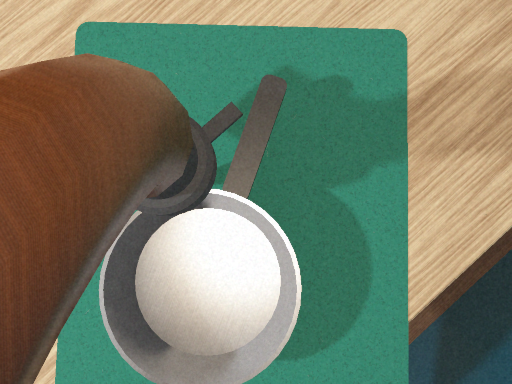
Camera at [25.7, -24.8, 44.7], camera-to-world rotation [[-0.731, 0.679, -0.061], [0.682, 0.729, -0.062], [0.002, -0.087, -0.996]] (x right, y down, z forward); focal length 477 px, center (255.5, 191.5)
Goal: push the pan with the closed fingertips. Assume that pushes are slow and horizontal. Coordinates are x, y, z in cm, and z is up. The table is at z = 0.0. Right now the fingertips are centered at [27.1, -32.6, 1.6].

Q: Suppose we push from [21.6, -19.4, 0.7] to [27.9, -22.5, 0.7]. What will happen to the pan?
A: It slides along with almost no turn.
